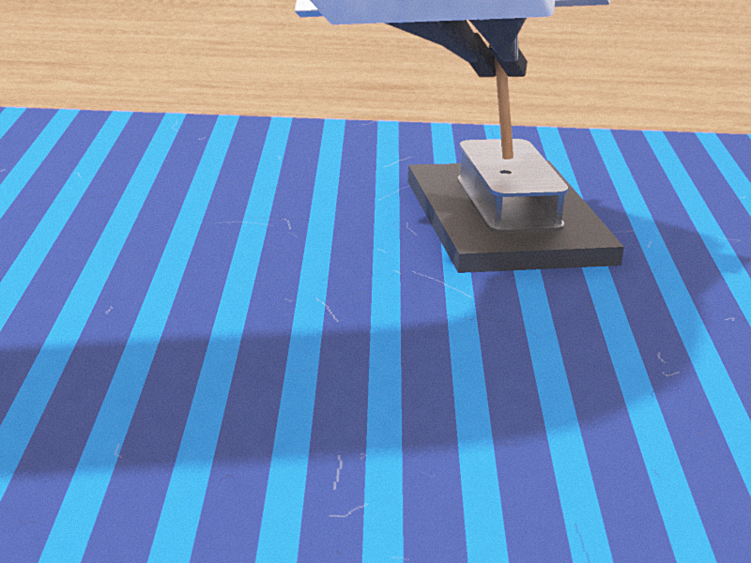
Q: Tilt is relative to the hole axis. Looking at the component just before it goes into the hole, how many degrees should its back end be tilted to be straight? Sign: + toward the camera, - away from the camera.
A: +3°

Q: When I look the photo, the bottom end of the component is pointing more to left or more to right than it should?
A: right

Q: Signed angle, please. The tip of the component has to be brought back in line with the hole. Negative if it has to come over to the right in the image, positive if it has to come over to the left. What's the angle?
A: 9°
